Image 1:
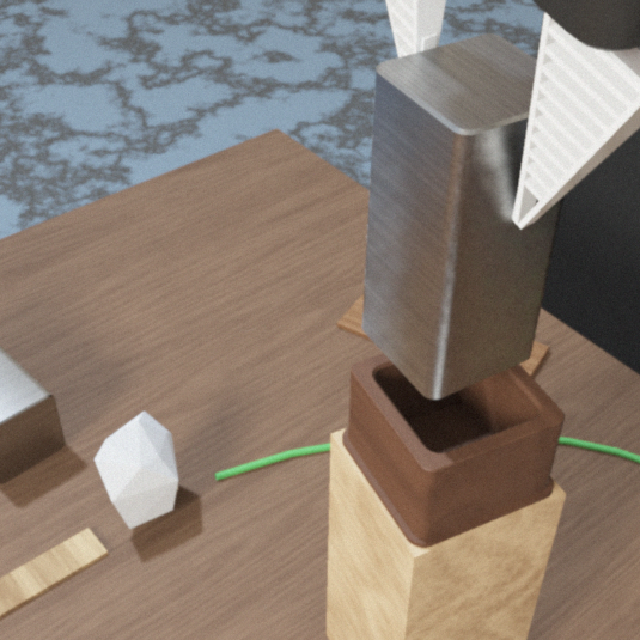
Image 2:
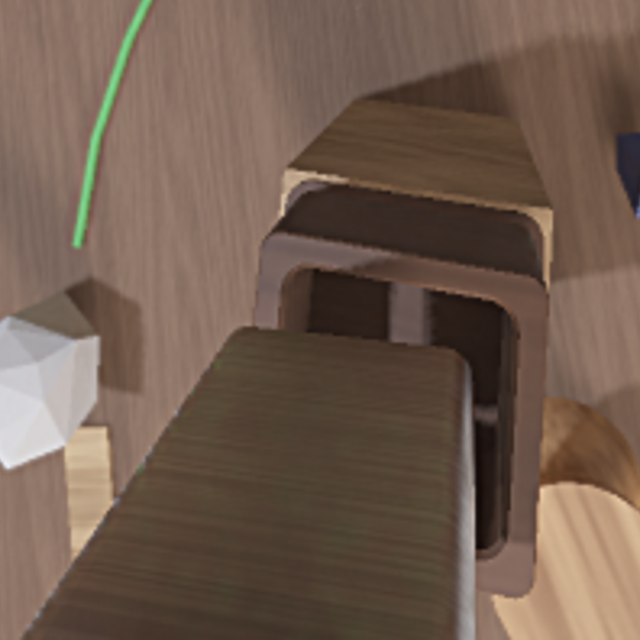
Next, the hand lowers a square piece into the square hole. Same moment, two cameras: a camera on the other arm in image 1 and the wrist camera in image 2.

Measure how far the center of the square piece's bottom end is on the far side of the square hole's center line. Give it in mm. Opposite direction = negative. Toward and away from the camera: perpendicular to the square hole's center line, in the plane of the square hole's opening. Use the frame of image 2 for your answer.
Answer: +3.3
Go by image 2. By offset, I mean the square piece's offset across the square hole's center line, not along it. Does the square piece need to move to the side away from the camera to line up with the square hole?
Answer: No
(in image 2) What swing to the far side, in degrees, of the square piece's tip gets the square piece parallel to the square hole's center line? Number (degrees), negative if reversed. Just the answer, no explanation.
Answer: 0
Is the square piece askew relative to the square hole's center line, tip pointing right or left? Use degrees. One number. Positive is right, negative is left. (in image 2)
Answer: 0
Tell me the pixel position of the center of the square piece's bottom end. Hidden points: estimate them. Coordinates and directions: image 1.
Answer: [445, 342]
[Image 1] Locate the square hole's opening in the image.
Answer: [455, 390]
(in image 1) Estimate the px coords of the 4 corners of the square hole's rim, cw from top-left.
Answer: [370, 370], [475, 334], [544, 412], [433, 454]
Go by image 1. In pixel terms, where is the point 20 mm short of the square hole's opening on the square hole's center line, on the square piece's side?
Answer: [462, 343]
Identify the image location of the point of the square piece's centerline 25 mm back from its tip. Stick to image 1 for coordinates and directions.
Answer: [453, 277]
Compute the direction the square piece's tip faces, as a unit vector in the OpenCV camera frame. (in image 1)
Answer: [-0.03, 0.73, 0.69]
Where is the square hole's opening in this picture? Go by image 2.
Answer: [389, 405]
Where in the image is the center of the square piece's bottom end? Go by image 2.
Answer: [344, 469]
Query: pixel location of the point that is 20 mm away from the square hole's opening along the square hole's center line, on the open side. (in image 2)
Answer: [377, 469]
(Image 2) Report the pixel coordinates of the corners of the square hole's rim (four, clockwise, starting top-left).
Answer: [288, 265], [515, 306], [500, 560], [266, 502]
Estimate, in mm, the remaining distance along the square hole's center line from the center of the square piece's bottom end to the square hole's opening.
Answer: 17.2 mm
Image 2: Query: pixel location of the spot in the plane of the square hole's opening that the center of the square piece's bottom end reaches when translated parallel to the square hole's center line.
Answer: [358, 415]
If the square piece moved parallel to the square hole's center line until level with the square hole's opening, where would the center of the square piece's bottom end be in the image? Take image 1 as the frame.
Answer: [440, 383]
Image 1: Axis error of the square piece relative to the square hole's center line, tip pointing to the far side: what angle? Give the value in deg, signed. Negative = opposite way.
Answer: 0
